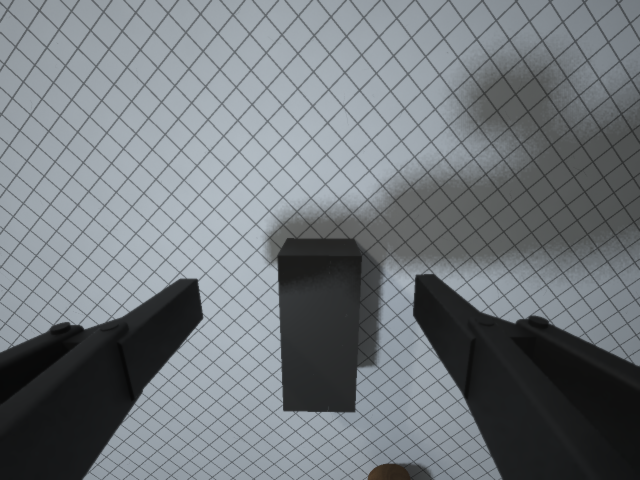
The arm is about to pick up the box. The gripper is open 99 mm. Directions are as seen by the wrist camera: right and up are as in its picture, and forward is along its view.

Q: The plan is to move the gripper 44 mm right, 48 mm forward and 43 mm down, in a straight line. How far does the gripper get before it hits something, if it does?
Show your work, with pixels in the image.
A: Path of the gripper's tip: (306, 297) to (378, 348)
Height above the table: 57 mm to 20 mm
After 60 mm, a finger hits the box at (282, 364).
Answer: About 60 mm
